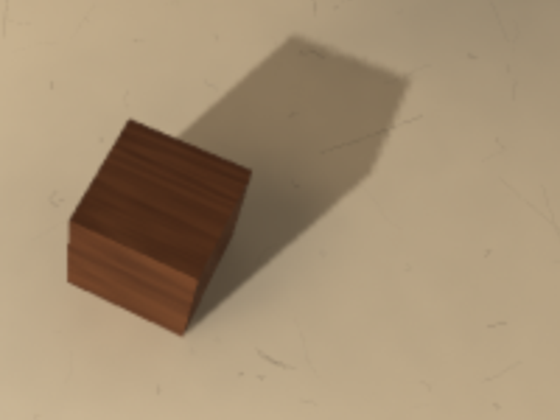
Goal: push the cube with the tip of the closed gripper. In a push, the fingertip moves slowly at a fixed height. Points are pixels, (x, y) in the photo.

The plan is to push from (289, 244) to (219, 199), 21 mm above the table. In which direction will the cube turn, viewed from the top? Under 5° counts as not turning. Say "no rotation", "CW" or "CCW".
CCW
